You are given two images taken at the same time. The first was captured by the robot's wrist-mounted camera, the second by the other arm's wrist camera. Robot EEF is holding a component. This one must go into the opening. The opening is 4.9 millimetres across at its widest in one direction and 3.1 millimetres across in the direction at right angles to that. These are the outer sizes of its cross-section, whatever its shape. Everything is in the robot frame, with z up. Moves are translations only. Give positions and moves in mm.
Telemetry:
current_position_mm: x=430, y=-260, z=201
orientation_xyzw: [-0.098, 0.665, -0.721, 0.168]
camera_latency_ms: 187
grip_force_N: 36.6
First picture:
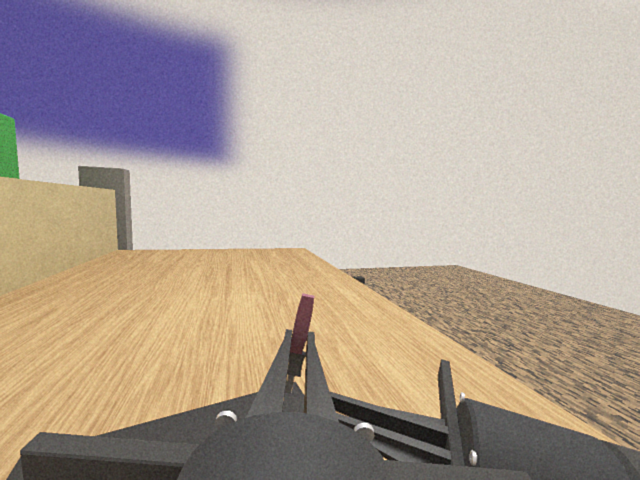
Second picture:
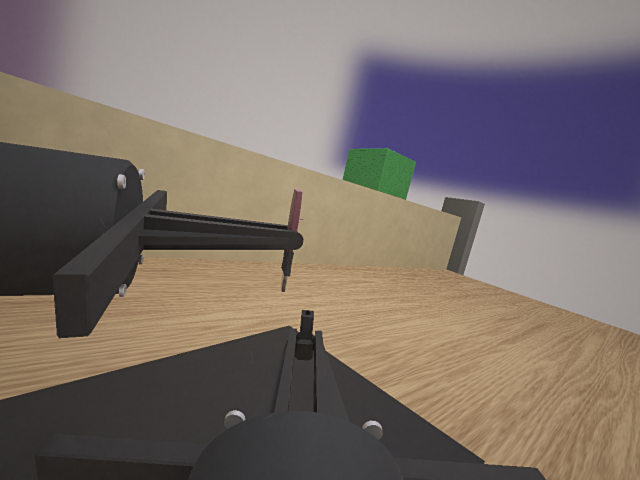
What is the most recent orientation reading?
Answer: [-0.098, 0.665, -0.721, 0.168]
